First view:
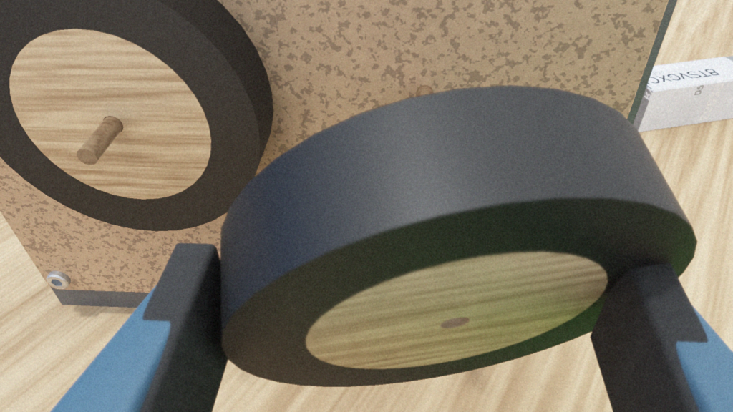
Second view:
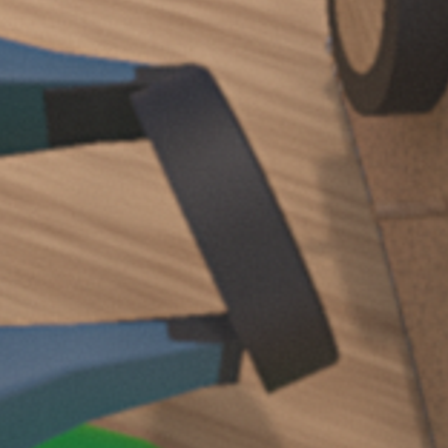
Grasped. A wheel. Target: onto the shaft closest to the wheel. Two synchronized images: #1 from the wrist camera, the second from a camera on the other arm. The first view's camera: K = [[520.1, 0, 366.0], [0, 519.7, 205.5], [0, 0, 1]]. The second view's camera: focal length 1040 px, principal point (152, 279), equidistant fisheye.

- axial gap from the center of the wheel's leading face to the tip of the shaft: 17.9 mm
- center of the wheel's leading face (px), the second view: (272, 212)
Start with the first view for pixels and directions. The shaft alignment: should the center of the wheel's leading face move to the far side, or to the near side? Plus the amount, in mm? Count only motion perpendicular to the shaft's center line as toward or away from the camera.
far side, 1.9 mm
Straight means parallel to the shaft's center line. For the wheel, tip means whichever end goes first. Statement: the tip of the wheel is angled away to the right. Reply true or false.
false
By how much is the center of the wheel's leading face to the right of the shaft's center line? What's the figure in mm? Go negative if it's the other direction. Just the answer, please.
0.2
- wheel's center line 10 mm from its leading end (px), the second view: (217, 237)
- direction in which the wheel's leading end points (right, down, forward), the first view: [-0.16, -0.84, 0.52]
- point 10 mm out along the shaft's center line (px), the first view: (428, 203)
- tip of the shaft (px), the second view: (373, 211)
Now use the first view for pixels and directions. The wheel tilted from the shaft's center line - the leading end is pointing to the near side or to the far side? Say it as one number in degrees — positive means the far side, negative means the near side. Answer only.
-19
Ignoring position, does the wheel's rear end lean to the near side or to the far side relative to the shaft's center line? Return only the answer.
far side
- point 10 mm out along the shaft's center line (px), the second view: (316, 215)
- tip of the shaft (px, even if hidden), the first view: (427, 163)
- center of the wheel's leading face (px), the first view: (430, 230)
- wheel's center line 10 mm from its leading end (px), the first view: (448, 299)
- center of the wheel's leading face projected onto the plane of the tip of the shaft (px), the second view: (375, 205)
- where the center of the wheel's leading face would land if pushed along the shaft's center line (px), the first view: (427, 153)
